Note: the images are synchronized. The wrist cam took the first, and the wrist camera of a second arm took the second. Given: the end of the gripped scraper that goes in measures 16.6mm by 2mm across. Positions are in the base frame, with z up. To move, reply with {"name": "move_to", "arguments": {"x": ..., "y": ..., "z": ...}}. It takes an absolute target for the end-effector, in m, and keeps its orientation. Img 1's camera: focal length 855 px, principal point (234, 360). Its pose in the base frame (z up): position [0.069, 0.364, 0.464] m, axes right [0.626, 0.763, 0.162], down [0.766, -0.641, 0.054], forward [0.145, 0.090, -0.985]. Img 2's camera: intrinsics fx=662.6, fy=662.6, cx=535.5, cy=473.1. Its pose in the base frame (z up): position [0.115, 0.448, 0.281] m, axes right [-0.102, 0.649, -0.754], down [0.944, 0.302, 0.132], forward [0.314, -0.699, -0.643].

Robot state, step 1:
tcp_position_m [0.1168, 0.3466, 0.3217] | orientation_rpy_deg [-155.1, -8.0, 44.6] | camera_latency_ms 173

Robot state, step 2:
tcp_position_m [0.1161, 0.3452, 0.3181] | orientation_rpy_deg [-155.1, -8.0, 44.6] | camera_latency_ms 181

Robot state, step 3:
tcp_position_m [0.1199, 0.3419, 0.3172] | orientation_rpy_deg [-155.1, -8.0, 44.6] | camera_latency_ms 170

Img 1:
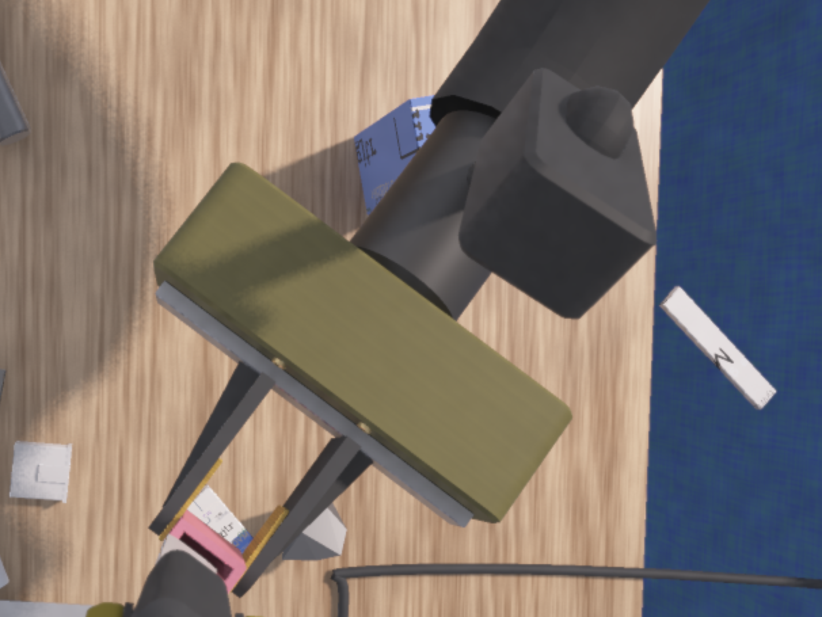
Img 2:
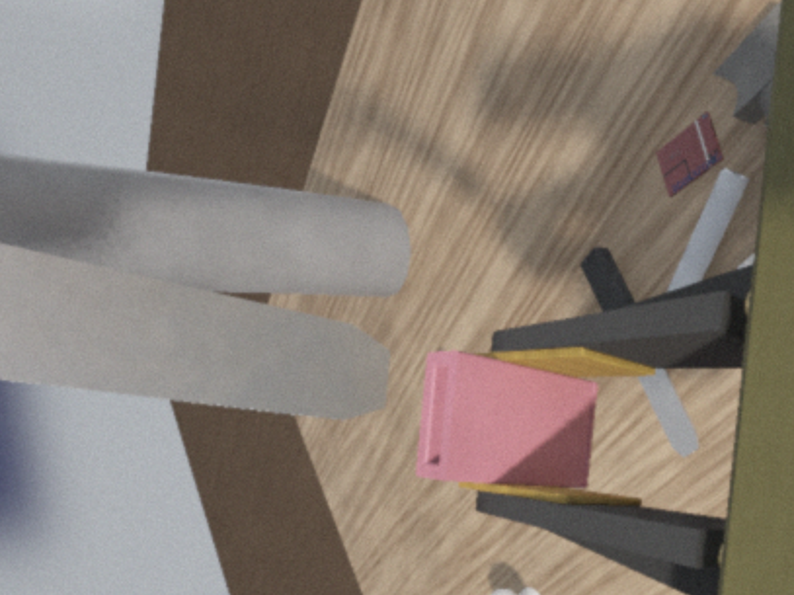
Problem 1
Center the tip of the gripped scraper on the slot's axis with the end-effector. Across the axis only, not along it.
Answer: {"name": "move_to", "arguments": {"x": 0.1249, "y": 0.3429, "z": 0.3182}}
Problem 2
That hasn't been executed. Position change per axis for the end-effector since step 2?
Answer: [0.0038, -0.0033, -0.0009]
